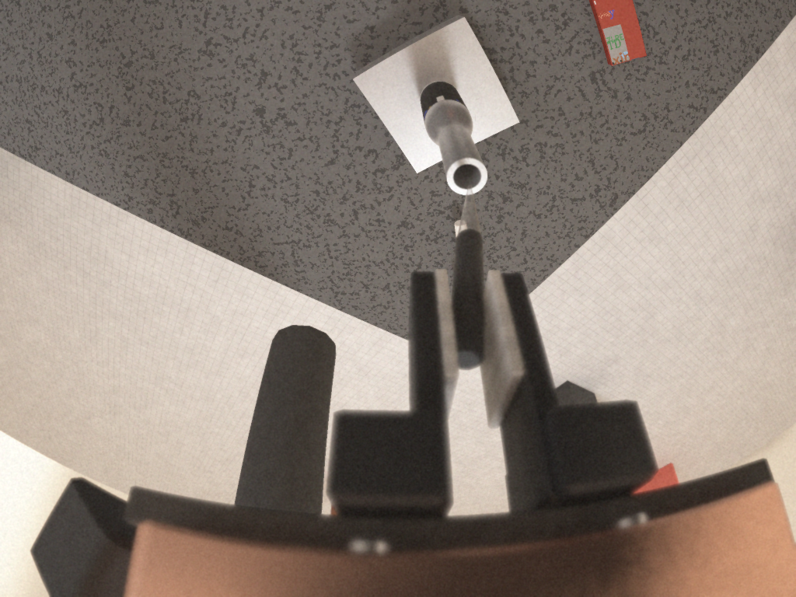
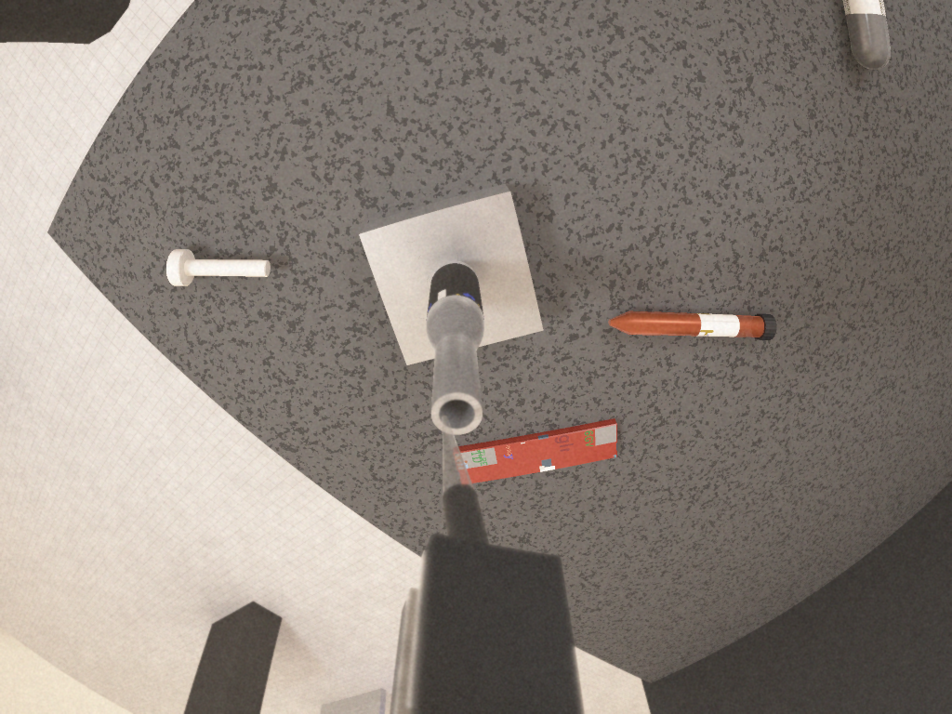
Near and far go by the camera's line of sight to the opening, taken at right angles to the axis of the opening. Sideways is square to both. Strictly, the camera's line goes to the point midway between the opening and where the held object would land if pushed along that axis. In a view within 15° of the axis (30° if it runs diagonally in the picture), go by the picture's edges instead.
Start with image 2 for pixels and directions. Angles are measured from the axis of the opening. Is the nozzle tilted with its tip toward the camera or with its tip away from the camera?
It's tilted 7.7° with its tip away from the camera.
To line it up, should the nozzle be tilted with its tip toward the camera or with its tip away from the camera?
Tilt it 7.7° with its tip toward the camera.
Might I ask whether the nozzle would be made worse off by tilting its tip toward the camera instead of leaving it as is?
No
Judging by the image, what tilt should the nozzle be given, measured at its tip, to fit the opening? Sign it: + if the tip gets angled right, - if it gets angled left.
5.5°
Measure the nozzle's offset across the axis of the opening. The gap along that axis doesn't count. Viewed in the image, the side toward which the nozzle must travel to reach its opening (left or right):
Right
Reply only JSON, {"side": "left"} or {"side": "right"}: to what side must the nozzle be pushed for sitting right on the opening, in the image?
{"side": "right"}
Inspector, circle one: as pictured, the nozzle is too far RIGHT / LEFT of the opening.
Left
